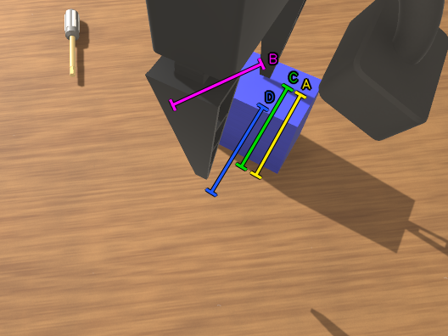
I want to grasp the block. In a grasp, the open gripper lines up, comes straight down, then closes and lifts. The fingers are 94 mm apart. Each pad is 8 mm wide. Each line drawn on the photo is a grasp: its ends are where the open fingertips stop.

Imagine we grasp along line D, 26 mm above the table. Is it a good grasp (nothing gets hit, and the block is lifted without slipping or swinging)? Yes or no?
No
